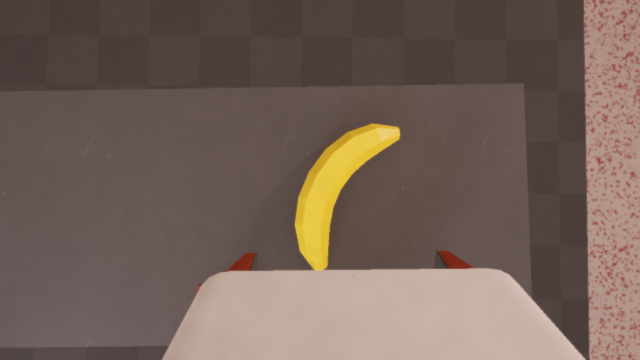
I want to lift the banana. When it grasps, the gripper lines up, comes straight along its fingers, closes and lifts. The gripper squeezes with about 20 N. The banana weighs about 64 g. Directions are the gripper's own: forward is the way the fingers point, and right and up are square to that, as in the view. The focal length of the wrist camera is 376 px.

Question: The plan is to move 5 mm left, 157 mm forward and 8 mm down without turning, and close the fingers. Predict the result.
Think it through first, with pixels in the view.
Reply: Open fingertips: [282, 177] and [374, 176]
Their height above the table: 10 mm
Way in: clear.
The fingers overlap it by 20 mm from their tips.
Width at the pads: 39 mm
Once gripped, the pads press on it about 5° from head-on.
Weight: about 64 g
Center of mass: [333, 185]
The pads can hold that.
Answer: It's held firmly, and lifts cleanly.
